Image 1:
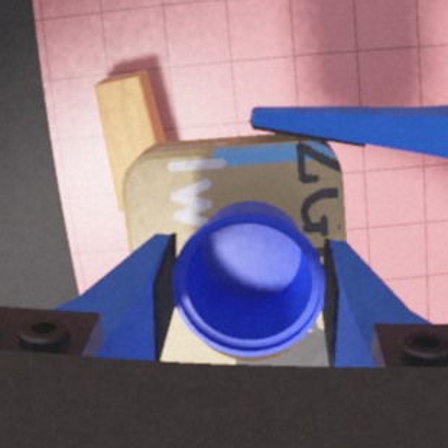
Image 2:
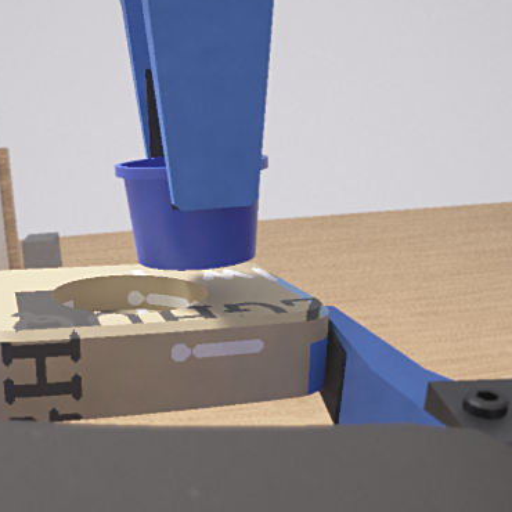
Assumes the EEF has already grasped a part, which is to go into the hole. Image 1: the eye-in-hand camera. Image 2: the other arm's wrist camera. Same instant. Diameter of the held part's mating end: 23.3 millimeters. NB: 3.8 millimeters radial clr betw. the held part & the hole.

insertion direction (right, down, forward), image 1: [-0.09, -0.20, 0.98]
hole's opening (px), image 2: [129, 292]
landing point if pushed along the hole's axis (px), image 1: [252, 243]
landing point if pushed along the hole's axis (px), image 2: [196, 290]

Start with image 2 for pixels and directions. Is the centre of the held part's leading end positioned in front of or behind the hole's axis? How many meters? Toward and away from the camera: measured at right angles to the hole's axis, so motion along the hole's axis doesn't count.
0.0017 m behind

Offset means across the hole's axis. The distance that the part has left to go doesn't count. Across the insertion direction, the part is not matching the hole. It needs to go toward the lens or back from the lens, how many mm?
Toward the lens, 1.7 mm.
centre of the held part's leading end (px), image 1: [251, 252]
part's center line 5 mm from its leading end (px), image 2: [195, 232]
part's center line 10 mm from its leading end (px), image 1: [249, 270]

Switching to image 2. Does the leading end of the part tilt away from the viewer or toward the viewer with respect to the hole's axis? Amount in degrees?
1° away
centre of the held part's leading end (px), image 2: [196, 257]
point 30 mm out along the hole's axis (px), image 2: [129, 138]
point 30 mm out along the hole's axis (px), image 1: [246, 353]

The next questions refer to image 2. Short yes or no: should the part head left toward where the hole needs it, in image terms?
Yes

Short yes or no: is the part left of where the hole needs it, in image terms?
No
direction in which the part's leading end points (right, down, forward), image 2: [0.05, 0.98, 0.20]
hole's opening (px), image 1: [250, 299]
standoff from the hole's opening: 0.0068 m

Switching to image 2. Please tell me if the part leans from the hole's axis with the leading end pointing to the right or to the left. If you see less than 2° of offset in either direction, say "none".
right
